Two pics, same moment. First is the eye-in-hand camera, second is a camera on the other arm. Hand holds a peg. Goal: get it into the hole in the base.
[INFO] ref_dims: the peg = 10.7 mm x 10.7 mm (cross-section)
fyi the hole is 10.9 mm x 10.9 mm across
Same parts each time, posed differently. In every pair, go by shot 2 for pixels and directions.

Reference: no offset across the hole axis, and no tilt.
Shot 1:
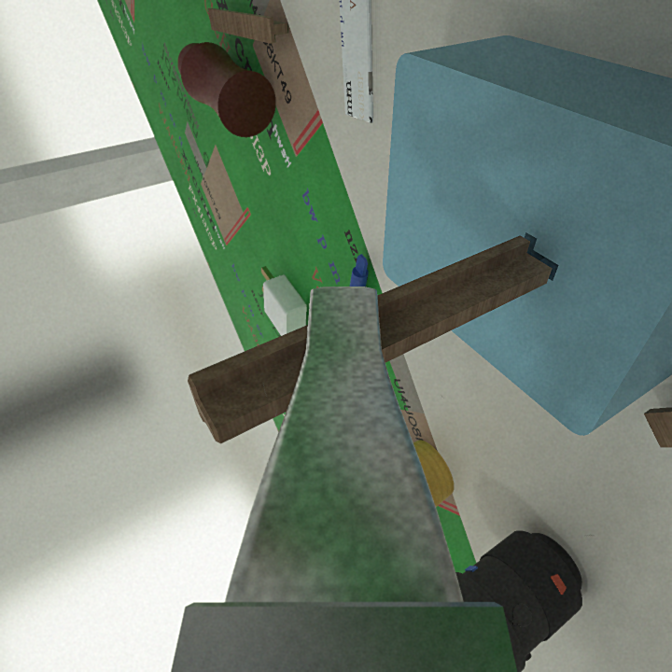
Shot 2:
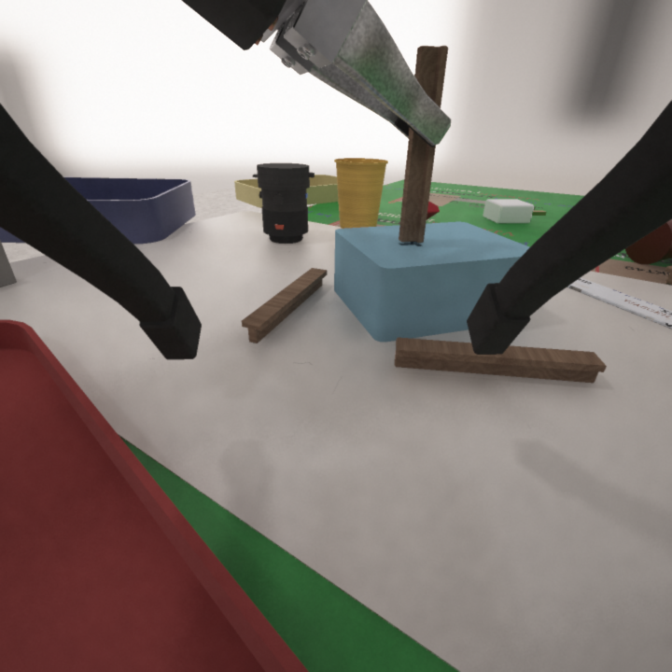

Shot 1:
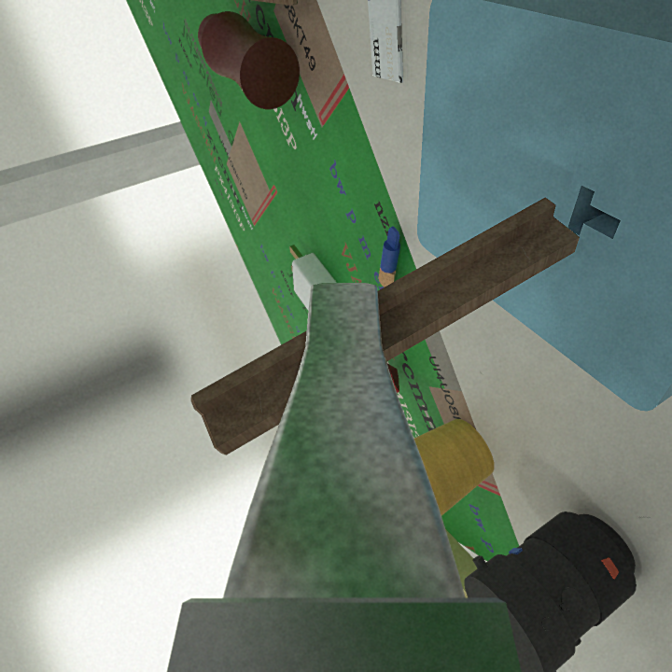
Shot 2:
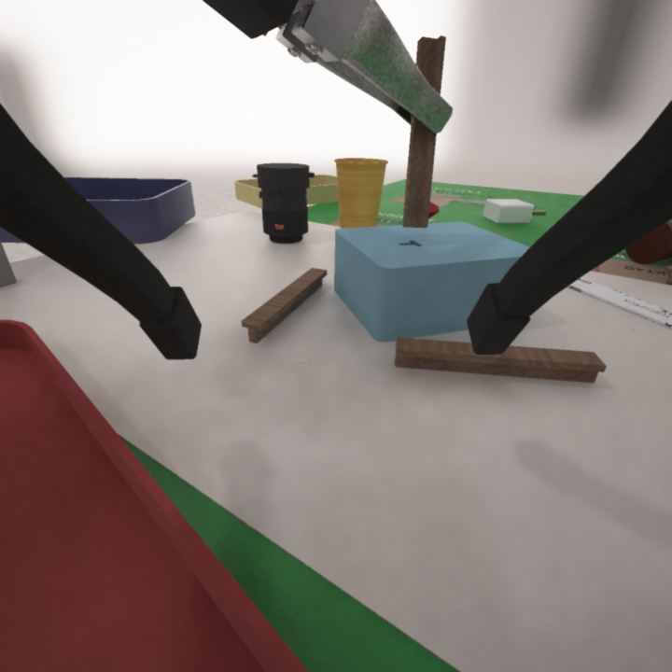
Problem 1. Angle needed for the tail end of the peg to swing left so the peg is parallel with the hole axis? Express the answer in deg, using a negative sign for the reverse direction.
-1
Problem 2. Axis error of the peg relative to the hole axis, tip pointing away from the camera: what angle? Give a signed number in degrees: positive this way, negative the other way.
-12
